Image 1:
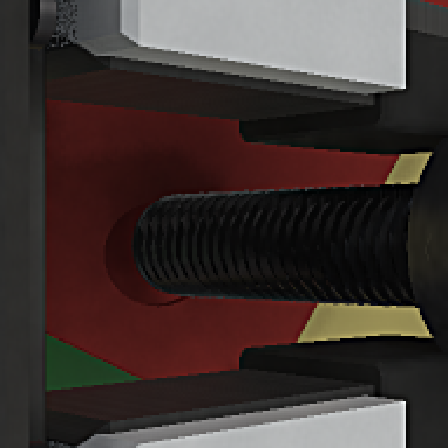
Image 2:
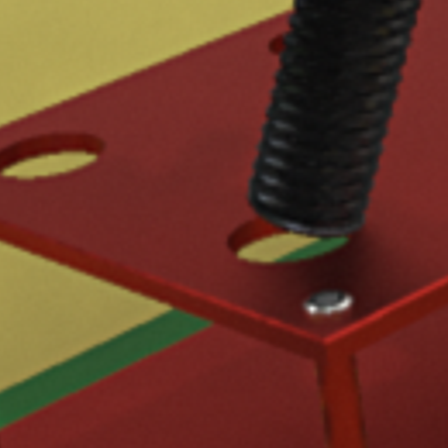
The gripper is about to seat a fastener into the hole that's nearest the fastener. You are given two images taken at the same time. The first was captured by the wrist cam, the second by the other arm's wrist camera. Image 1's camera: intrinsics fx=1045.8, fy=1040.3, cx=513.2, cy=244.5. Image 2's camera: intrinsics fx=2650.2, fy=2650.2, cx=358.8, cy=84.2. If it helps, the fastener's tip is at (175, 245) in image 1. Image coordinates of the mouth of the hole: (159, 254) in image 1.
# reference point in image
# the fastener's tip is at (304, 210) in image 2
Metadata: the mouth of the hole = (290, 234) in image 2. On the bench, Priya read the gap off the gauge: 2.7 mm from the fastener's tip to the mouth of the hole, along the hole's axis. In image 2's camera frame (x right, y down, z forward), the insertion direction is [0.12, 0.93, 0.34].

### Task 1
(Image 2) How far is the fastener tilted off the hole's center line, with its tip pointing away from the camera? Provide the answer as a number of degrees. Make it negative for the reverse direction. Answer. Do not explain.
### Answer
+6
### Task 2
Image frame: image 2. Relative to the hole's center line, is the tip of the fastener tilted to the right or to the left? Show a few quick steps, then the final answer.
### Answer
Tip at (304, 210)
20 mm back along its center line: (339, 71)
If it were straight, that would be at (284, 64)
The difference has a component of 54.0 px to the right
At about 7.99 px/mm, that's 54.0 / 7.99 = 6.8 mm
Its rear end leans asin(6.8 / 20) = 20° that way, so its tip points to the left
Final answer: left
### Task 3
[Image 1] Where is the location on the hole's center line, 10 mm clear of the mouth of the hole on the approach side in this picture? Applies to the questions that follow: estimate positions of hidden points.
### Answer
(174, 257)
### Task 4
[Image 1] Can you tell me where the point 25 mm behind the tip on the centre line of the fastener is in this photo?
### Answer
(276, 245)
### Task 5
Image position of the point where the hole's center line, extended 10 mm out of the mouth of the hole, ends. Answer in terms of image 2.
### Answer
(280, 162)
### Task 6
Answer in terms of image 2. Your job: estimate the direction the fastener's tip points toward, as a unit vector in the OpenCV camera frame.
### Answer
[-0.23, 0.89, 0.40]
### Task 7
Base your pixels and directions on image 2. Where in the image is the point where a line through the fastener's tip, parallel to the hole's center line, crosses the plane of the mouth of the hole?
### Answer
(307, 229)
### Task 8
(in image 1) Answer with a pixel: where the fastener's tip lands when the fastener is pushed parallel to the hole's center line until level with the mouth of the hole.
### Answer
(171, 244)
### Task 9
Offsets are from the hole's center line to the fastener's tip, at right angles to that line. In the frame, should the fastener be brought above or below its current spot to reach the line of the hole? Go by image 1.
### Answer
Below
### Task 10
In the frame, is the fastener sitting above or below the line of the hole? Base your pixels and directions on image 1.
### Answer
Above
